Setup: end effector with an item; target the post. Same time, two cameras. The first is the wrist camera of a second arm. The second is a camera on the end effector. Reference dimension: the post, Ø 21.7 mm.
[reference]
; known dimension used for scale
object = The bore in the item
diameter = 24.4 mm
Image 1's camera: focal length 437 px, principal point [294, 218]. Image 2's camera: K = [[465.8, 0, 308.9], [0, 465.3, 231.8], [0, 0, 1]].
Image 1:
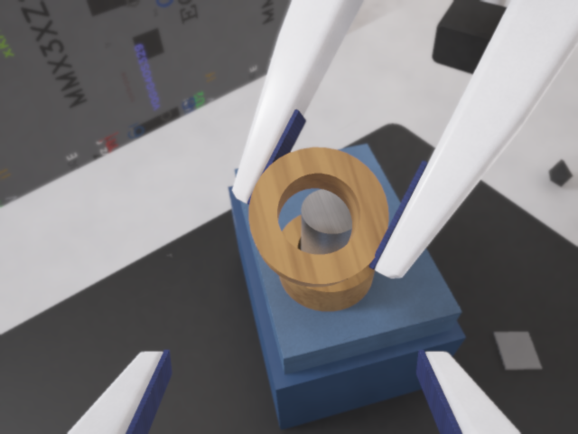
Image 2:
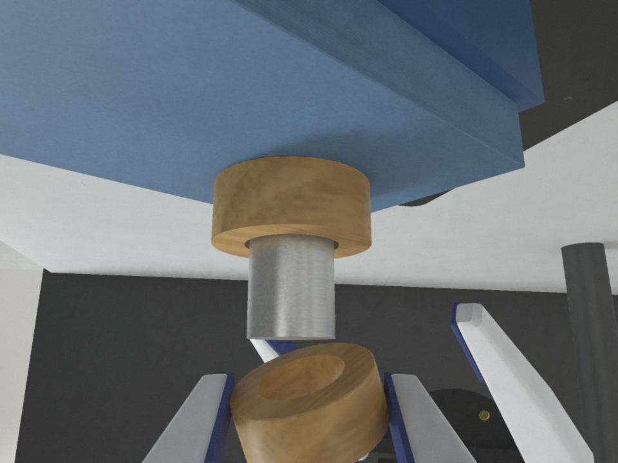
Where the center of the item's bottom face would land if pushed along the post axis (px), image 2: [301, 340]
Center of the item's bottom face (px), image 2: [301, 375]
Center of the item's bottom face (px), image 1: [315, 224]
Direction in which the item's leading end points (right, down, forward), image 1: [-0.02, 0.21, 0.98]
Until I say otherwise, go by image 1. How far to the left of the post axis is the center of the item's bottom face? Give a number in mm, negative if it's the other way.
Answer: +5.1
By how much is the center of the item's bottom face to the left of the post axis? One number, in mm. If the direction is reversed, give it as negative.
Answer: +5.1
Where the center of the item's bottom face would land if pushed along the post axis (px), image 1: [314, 241]
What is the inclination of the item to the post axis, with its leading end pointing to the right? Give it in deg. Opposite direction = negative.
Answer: -4
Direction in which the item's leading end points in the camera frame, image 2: [-0.27, -0.95, -0.12]
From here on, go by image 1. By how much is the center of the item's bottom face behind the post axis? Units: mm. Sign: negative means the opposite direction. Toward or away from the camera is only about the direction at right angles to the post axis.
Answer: -14.5
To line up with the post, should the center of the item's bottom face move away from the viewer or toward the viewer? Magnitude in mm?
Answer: 14.5 mm away
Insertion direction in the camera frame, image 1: [0.01, 0.63, 0.77]
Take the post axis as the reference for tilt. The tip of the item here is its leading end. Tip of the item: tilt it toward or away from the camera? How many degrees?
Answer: Toward, 27°
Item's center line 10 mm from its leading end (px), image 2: [311, 409]
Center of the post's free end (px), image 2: [290, 338]
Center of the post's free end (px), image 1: [331, 210]
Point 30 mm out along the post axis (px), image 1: [336, 147]
